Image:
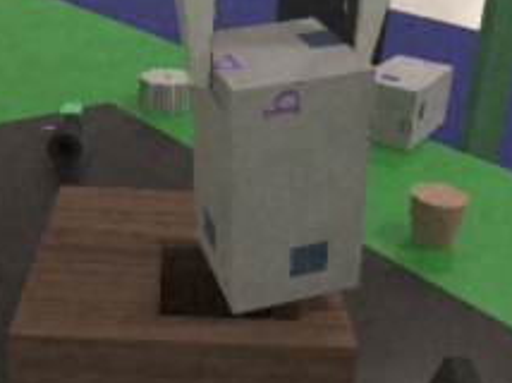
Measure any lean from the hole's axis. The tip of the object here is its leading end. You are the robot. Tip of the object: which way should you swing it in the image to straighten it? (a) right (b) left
b
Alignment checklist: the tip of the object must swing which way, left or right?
left
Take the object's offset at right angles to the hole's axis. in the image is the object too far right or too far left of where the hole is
too far right
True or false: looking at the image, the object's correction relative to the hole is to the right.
False
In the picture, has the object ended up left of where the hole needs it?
No
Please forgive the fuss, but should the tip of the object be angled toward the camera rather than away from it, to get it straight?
Yes
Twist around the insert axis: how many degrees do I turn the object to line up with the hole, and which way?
15°, clockwise
